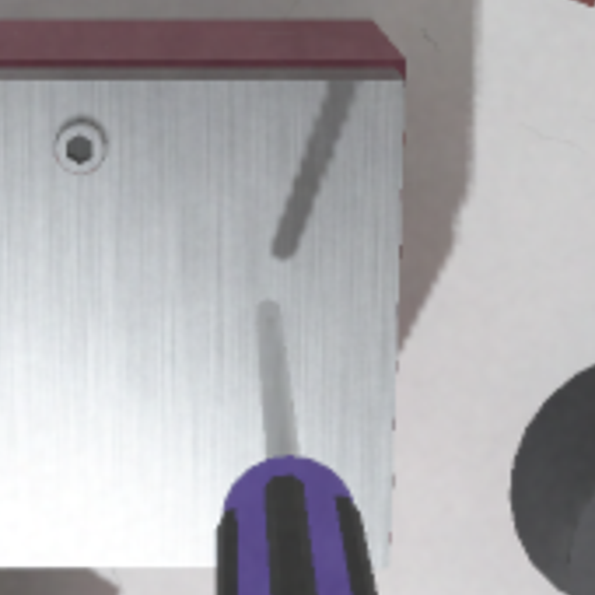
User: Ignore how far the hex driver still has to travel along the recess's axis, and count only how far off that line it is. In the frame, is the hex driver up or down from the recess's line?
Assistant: It's down from the line in the frame.
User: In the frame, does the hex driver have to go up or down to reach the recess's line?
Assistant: It has to go up in the frame.
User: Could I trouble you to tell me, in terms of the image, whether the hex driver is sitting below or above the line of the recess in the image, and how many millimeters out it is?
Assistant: Below, 19.2 mm
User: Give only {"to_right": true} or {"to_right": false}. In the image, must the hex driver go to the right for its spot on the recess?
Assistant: {"to_right": false}
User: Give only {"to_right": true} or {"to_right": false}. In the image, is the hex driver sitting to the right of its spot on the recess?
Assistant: {"to_right": true}
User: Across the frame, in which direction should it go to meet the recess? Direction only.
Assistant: left
